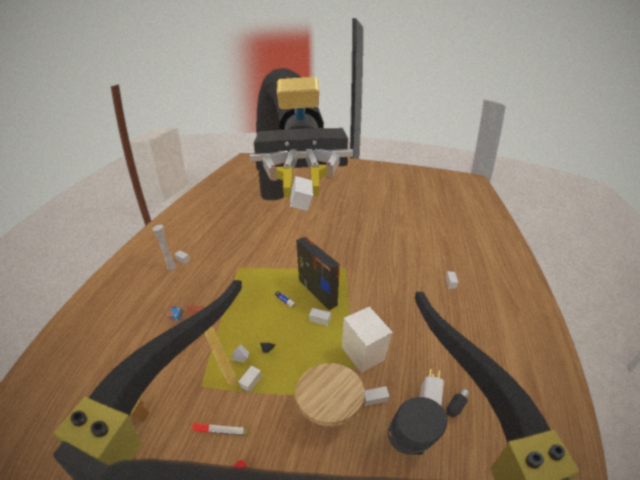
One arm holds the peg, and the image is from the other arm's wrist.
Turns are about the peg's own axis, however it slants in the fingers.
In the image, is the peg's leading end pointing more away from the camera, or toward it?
Toward
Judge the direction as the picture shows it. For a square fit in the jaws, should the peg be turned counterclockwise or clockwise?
Counterclockwise
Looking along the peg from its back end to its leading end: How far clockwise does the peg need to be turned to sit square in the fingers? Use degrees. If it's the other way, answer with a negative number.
20
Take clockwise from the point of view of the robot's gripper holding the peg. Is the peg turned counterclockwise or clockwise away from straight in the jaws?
Counterclockwise
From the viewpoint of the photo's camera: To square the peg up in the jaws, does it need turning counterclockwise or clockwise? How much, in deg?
Counterclockwise, 20°
